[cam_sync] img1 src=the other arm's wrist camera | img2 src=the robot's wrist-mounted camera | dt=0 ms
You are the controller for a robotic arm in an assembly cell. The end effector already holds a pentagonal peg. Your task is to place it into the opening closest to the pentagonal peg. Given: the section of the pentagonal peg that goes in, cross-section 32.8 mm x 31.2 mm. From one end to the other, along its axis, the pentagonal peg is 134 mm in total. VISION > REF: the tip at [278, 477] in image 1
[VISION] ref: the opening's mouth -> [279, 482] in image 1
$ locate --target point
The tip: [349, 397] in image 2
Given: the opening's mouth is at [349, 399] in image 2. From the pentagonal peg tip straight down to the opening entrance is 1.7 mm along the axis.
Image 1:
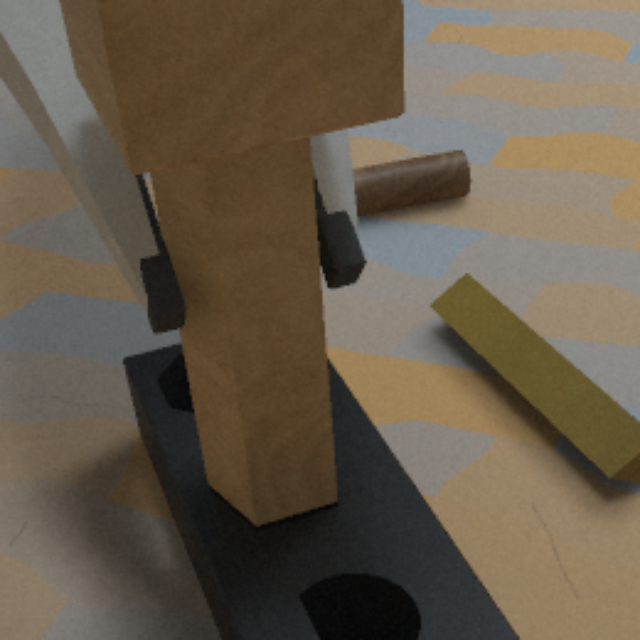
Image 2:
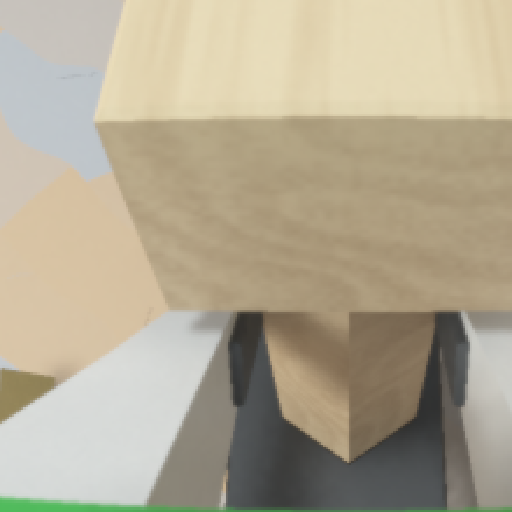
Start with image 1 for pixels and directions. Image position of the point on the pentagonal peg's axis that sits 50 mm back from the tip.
[256, 300]

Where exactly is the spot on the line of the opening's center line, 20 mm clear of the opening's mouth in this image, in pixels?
[271, 418]

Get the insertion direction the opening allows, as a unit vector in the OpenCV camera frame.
[0.07, 0.74, 0.67]

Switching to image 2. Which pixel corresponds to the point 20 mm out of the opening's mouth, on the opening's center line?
[349, 368]

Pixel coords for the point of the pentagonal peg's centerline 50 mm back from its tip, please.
[349, 304]

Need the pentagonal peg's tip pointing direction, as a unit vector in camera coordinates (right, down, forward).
[0.00, 0.49, 0.87]

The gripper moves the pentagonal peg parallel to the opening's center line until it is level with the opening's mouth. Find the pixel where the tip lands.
[349, 399]

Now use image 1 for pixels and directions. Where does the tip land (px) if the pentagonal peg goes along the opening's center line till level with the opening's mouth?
[279, 482]
